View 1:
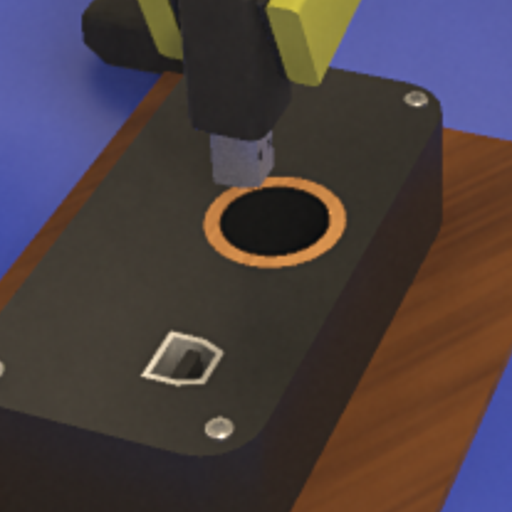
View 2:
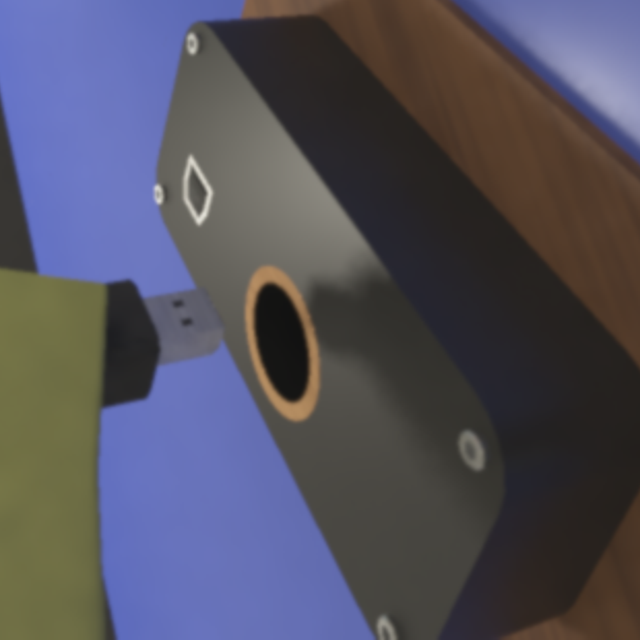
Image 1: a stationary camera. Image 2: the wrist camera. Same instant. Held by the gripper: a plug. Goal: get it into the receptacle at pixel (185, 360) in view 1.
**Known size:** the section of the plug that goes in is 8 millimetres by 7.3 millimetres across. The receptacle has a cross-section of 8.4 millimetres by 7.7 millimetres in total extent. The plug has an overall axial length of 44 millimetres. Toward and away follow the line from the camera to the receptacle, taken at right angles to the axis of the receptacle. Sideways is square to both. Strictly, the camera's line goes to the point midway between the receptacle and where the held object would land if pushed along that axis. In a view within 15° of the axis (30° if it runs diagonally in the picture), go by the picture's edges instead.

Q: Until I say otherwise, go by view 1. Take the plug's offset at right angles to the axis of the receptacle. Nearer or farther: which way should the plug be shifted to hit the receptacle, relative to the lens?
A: Nearer
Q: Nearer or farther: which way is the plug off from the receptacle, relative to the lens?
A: Farther
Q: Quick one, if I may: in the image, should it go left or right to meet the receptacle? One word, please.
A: left
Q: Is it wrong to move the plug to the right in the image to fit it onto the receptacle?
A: Yes
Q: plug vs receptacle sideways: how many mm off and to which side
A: 12 mm, right
